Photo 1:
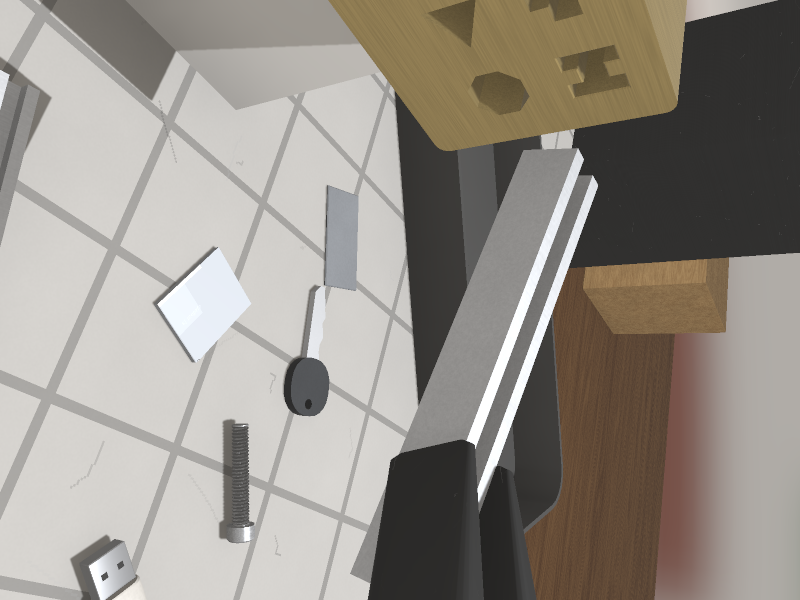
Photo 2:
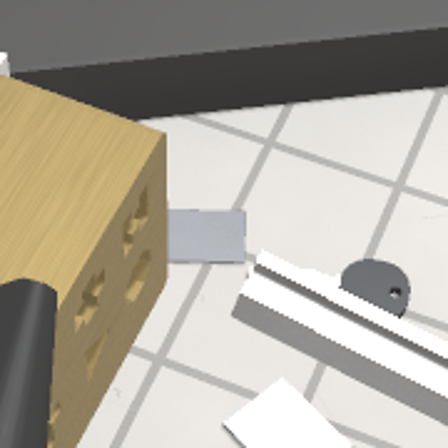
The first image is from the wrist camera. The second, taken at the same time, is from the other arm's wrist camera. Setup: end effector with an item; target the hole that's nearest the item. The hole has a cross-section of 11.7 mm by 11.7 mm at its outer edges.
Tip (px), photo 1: (561, 167)
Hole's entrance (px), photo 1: (593, 73)
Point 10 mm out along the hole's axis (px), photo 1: (587, 110)
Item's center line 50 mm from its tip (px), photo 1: (467, 410)
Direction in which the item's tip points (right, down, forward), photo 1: [0.38, -0.87, 0.31]
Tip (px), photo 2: (246, 283)
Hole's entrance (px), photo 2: (136, 220)
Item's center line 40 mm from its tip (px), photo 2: (422, 372)
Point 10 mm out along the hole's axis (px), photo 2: (179, 236)
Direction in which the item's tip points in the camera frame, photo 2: [-0.89, -0.44, 0.10]
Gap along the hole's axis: 27 mm
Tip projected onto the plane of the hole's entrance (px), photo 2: (128, 238)
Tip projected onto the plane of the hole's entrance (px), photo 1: (579, 61)

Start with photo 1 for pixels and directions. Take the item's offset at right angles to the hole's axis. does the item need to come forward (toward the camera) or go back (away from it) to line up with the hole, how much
back, 3 mm

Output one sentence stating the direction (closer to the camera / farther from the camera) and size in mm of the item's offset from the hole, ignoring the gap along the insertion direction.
The item is 3 mm closer to the camera.

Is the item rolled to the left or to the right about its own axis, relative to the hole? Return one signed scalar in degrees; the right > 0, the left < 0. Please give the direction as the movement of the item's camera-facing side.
-2

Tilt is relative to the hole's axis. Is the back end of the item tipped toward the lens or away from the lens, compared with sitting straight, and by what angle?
Away from the lens, 4°

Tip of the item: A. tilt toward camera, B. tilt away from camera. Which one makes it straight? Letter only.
B

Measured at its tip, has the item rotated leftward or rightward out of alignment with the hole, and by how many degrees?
Rightward, 10°
